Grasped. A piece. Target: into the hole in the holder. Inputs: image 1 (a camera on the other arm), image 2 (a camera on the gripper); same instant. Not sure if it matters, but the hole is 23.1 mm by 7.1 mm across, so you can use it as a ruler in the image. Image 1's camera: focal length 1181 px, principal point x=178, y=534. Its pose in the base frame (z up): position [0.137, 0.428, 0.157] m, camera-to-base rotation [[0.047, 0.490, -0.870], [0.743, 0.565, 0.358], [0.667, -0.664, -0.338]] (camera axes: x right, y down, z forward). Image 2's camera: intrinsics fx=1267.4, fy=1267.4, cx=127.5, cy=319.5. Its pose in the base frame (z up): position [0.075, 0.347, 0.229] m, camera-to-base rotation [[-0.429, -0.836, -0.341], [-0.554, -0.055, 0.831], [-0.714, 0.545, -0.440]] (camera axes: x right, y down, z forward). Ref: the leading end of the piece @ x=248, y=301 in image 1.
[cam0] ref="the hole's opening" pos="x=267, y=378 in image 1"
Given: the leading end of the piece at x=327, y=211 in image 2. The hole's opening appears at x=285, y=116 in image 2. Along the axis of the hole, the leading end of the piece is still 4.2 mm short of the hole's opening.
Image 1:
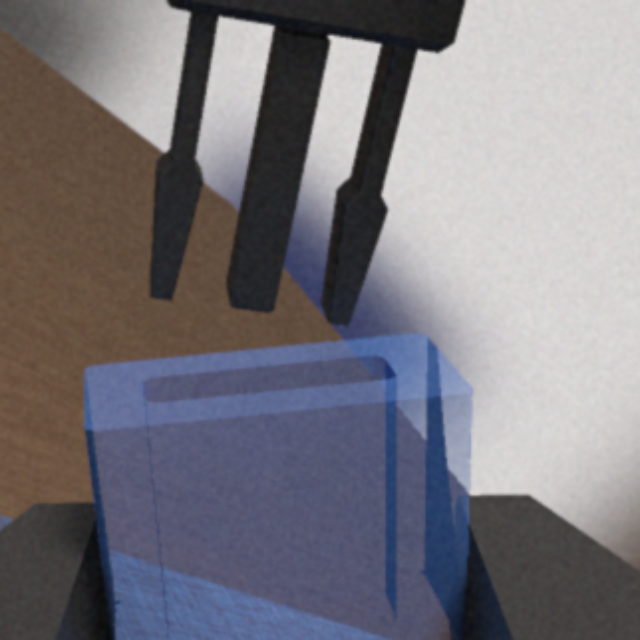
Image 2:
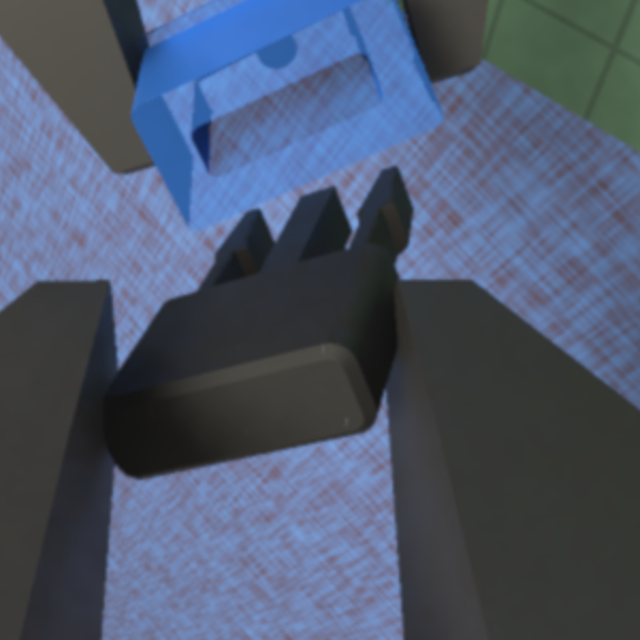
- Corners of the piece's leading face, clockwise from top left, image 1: x=149, y=276, x=341, y=304, x=350, y=326, x=150, y=298
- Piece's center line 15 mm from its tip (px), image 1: x=278, y=150
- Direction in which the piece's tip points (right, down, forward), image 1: [-0.16, 0.84, 0.51]
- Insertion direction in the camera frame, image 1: [0.08, 0.89, 0.45]
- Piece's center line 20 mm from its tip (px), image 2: x=293, y=281
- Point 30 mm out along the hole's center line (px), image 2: x=298, y=211
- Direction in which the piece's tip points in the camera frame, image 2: [0.32, -0.45, 0.83]
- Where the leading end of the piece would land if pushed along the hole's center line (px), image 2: x=325, y=198
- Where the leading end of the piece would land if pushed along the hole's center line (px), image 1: x=250, y=341

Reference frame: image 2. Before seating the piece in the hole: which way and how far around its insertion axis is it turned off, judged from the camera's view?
clockwise 2°

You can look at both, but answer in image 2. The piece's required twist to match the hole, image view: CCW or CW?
CCW

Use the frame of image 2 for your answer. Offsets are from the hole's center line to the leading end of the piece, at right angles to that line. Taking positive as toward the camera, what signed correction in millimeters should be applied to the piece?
+11.4 mm

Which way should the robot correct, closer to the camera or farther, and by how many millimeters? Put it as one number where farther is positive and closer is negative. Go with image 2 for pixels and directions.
-11.4 mm

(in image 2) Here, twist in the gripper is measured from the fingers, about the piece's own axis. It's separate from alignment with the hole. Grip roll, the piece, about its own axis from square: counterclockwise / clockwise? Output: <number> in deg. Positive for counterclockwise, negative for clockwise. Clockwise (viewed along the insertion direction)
23

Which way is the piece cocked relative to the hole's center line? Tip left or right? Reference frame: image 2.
Right

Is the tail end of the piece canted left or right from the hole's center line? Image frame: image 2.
Left

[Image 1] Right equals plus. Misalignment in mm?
-1.4 mm

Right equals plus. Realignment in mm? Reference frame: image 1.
1.4 mm
